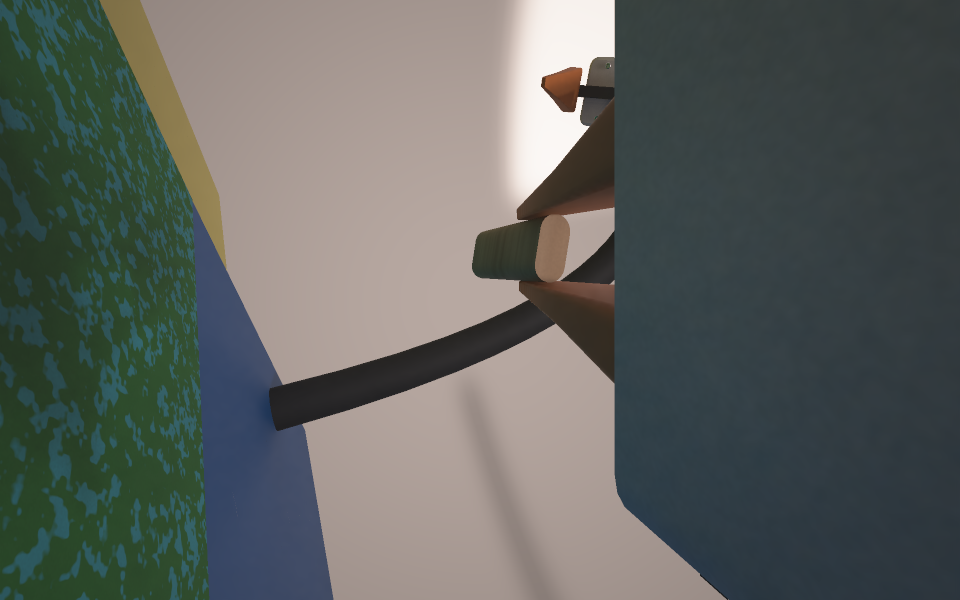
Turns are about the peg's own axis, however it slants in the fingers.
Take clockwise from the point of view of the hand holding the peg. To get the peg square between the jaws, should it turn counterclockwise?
yes
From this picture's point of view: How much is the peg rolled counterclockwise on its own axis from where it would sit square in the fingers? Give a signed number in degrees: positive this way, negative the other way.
-13
